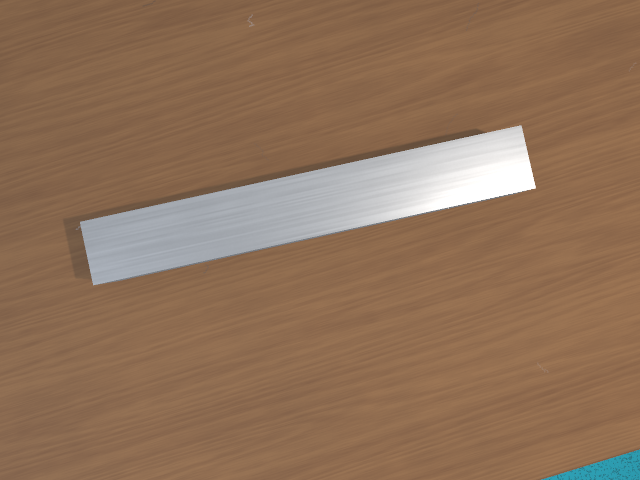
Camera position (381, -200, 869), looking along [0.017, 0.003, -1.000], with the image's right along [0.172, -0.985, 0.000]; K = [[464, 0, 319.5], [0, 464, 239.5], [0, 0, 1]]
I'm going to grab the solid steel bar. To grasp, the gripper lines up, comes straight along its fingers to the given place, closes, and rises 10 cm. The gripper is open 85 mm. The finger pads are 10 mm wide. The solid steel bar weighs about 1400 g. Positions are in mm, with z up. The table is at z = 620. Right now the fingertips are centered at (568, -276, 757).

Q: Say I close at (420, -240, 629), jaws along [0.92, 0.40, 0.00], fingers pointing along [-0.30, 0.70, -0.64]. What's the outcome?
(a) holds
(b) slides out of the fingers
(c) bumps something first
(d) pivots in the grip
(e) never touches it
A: d
